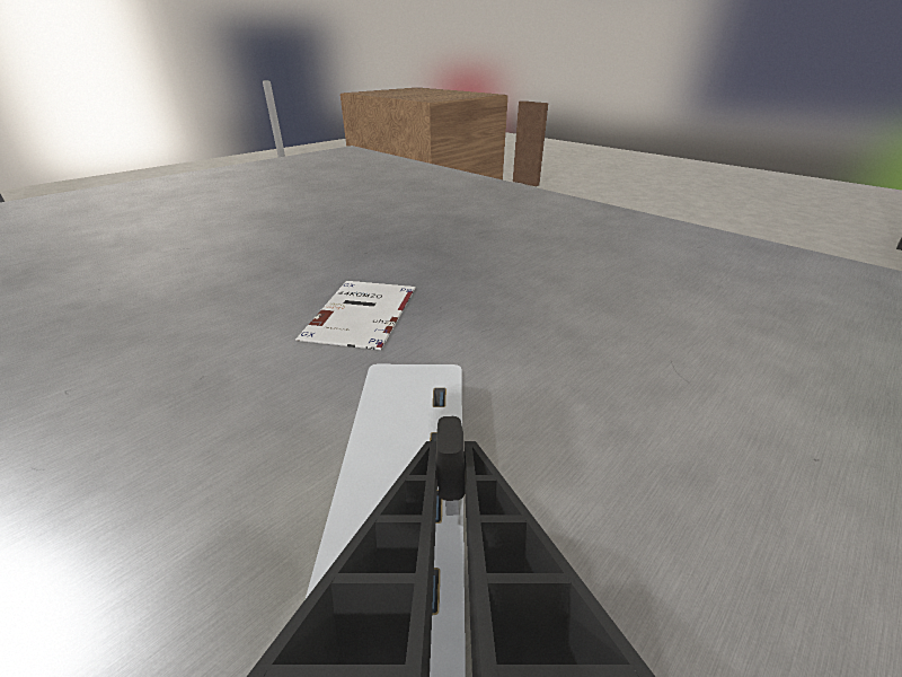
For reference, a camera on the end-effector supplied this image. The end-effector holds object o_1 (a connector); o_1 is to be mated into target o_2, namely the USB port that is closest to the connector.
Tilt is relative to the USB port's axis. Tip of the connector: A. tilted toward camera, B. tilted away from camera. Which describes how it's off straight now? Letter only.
B
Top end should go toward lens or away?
away
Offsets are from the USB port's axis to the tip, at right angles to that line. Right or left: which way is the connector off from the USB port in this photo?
It's off to the right.
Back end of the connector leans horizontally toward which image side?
Left
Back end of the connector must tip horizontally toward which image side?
Right
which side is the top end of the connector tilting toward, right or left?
left
